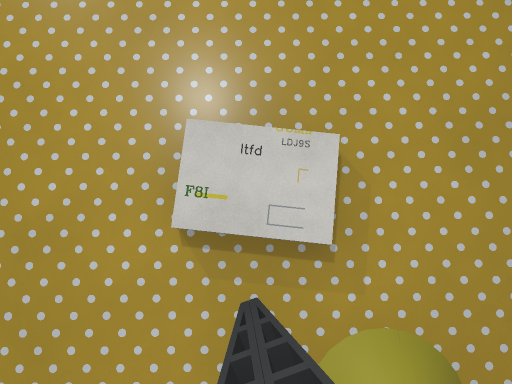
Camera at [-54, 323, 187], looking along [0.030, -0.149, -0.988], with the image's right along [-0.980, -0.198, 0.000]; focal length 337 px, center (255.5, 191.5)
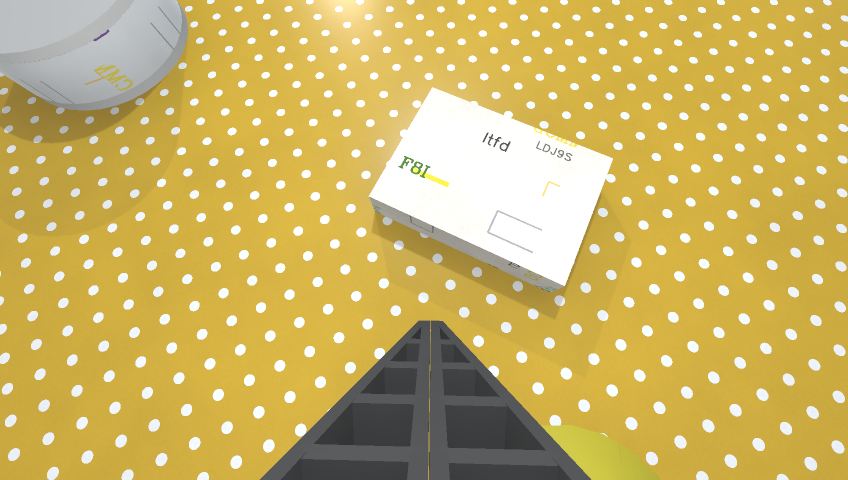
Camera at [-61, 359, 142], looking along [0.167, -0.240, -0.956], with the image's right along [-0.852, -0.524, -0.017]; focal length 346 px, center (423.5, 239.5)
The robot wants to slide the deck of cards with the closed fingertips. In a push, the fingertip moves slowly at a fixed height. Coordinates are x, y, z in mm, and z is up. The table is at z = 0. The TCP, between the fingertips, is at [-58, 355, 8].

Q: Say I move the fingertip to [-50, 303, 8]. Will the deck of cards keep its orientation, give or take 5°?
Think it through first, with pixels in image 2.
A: The push goes from [430, 331] to [479, 211].
In image 2, it goes mostly up.
The center of mass is at [488, 186].
The push's line passes through the center of mass.
Pushing up, through the center of mass, slides it with almost no turn.
Answer: Yes.

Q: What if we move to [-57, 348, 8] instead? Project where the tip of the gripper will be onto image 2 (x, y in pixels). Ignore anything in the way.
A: [437, 313]
